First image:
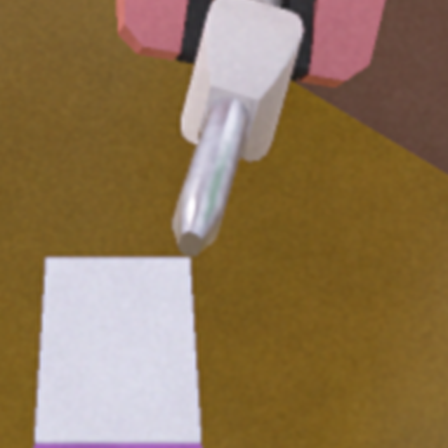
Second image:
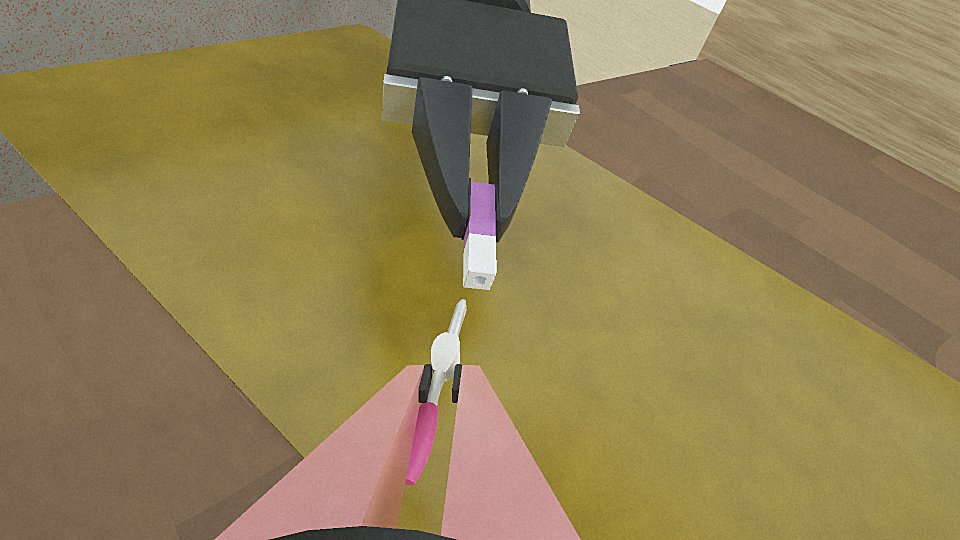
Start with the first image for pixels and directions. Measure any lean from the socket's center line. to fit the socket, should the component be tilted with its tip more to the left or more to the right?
right
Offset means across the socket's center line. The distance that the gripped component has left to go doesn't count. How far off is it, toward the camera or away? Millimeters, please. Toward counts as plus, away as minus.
-0.8 mm
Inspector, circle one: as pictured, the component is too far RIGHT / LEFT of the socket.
Right
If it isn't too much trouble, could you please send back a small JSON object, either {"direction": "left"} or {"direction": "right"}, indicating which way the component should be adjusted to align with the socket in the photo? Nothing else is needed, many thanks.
{"direction": "left"}
